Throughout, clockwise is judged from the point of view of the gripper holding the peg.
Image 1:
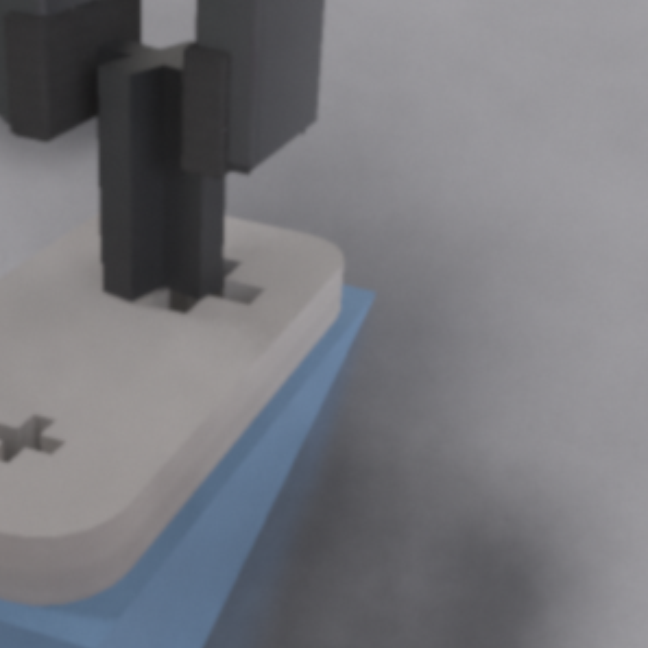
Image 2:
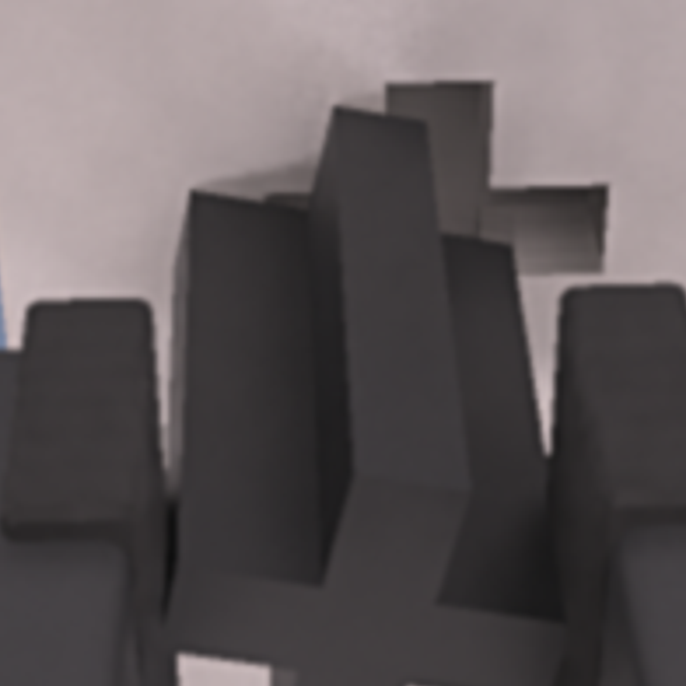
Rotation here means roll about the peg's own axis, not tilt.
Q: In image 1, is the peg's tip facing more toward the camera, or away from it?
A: Away
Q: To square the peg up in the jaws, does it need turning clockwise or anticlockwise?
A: Anticlockwise
